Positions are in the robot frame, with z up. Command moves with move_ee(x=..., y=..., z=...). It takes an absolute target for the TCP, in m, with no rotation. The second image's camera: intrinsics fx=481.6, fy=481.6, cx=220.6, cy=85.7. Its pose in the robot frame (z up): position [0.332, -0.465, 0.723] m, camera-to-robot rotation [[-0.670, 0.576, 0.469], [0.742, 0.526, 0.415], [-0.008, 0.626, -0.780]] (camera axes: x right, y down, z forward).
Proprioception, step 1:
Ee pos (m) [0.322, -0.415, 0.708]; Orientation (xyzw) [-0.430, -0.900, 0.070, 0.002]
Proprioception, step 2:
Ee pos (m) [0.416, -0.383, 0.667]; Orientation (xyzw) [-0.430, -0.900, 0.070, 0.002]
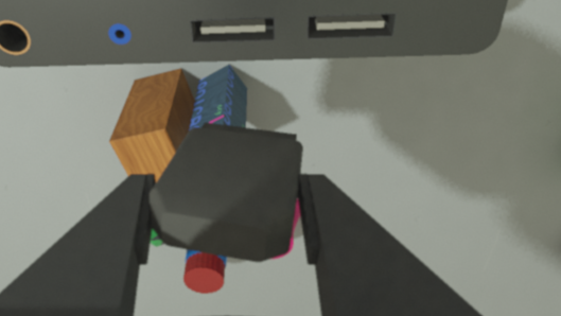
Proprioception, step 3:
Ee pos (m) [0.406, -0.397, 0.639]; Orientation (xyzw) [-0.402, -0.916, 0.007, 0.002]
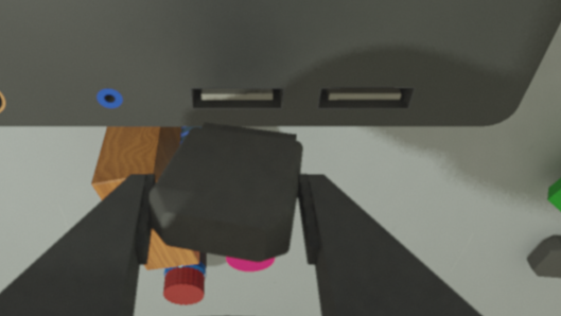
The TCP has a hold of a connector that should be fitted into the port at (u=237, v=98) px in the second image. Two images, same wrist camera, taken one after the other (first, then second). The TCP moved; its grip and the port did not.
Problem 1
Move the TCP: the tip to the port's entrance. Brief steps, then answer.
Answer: Now at [0.406, -0.397, 0.639]
Move by [-0.001, -0.006, -0.014]
x: 0.406 - 0.001 = 0.405
y: -0.397 - 0.006 = -0.403
z: 0.639 - 0.014 = 0.625
So: move_ee(x=0.405, y=-0.403, z=0.625)
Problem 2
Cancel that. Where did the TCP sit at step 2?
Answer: [0.416, -0.383, 0.667]
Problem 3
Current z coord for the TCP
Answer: 0.639 m
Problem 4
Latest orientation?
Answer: [-0.402, -0.916, 0.007, 0.002]
